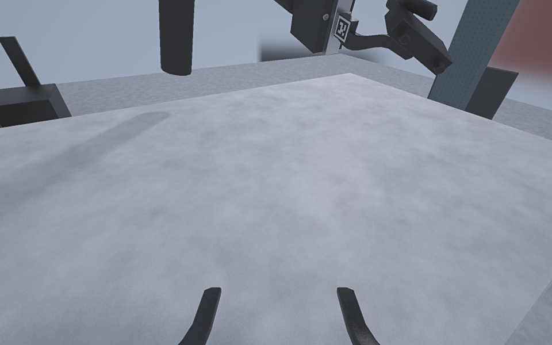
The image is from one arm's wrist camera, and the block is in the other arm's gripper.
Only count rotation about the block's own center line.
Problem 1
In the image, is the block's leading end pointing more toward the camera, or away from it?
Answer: toward

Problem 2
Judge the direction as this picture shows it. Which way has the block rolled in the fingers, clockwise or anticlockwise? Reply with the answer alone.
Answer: clockwise

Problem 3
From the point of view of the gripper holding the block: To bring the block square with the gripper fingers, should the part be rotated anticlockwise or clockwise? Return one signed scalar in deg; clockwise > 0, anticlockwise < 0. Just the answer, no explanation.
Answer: 25.0

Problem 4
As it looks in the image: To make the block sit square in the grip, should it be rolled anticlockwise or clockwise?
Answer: anticlockwise
